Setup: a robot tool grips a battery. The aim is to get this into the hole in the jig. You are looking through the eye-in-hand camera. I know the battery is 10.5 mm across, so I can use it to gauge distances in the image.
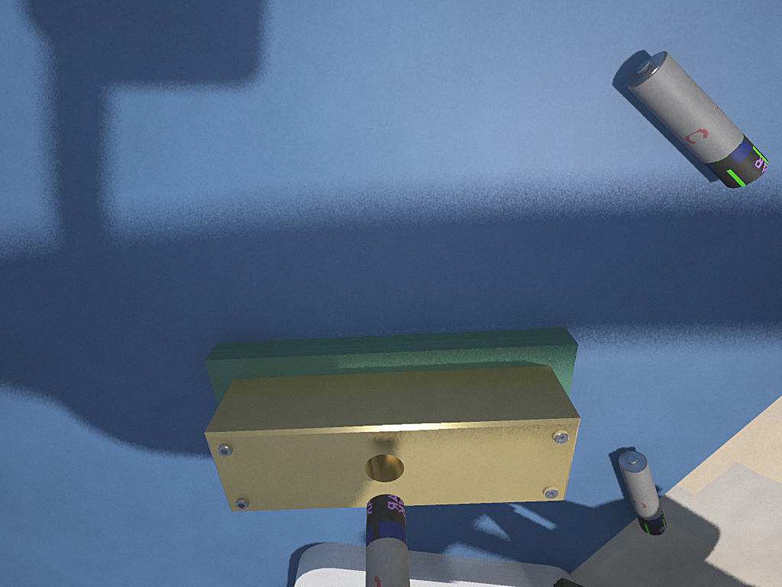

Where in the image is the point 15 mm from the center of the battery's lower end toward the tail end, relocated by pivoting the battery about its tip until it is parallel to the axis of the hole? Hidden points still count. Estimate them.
(384, 560)
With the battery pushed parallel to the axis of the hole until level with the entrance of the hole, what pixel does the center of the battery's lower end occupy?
(386, 470)
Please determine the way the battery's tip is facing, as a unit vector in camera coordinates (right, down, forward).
[-0.04, -0.48, 0.88]
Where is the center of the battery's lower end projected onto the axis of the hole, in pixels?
(383, 502)
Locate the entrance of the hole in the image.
(384, 468)
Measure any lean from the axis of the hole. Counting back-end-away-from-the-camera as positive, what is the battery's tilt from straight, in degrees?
3 degrees
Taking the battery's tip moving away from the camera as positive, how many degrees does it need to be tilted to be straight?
3°
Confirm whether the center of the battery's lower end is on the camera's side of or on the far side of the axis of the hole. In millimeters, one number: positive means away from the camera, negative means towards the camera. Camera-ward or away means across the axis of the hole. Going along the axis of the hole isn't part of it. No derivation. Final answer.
+0.8
